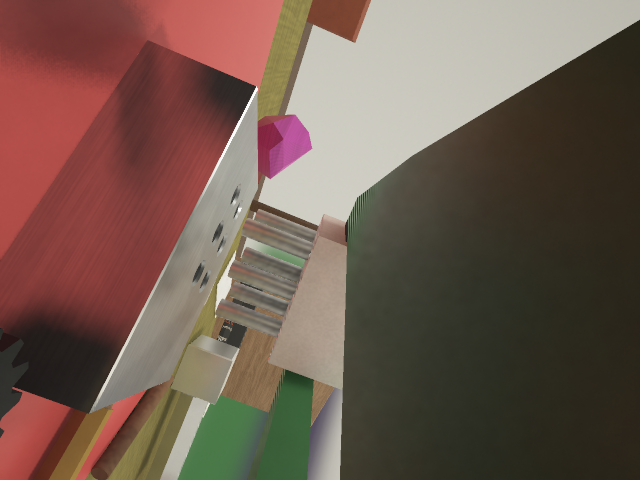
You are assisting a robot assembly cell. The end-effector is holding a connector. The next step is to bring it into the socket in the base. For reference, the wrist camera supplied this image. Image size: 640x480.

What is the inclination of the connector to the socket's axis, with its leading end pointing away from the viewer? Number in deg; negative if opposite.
0.9
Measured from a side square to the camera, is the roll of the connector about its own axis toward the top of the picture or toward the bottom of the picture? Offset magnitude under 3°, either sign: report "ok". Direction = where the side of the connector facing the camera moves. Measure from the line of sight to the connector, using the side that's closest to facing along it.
Down
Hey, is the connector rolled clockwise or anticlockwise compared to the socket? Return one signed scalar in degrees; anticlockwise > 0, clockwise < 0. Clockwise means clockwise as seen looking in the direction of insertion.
34.6
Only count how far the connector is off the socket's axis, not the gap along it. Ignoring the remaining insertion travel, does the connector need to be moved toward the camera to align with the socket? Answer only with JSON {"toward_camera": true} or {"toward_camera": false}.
{"toward_camera": false}
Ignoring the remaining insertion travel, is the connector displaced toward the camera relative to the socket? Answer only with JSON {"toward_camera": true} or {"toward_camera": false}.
{"toward_camera": true}
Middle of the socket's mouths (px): [220, 239]
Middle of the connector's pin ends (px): [238, 260]
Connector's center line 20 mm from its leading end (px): [305, 286]
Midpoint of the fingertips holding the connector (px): [330, 286]
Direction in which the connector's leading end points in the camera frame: [-0.93, -0.36, -0.05]
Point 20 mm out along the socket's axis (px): [284, 264]
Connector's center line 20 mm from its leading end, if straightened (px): [305, 287]
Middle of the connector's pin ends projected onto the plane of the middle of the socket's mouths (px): [211, 250]
